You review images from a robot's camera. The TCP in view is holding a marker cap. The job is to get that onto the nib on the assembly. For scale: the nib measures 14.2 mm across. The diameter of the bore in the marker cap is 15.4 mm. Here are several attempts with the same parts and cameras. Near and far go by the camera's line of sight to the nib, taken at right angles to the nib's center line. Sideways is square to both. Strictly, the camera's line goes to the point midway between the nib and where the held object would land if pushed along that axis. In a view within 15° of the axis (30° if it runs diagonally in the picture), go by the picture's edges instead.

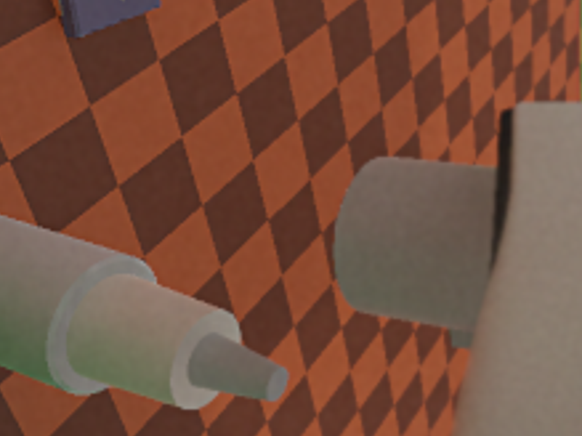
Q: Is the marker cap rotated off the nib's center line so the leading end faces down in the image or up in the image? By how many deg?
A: Down, 6°
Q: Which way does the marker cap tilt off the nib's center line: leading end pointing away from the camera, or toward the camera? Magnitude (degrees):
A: Away, 4°
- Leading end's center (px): (376, 234)

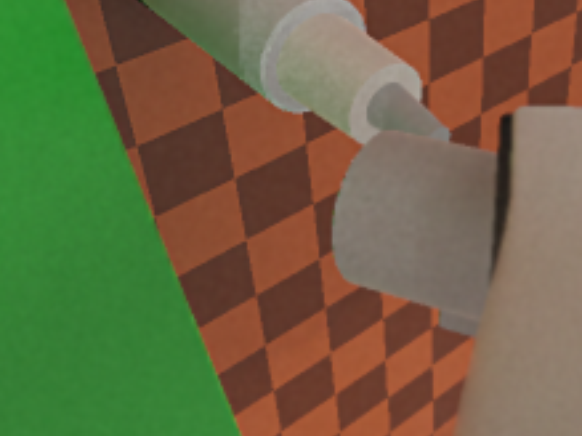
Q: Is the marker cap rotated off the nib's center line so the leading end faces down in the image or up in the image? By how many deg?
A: Down, 21°
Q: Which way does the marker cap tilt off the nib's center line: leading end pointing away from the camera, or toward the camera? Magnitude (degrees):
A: Toward, 8°
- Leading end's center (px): (375, 206)

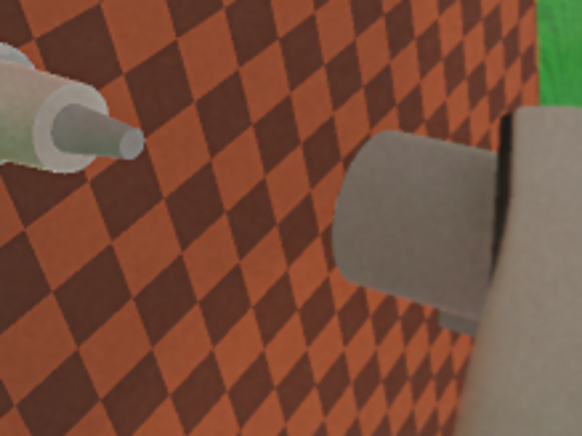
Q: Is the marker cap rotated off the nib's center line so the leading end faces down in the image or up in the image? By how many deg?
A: 0°
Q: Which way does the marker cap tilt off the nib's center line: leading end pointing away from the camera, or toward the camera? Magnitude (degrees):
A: 0°
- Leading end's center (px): (375, 206)
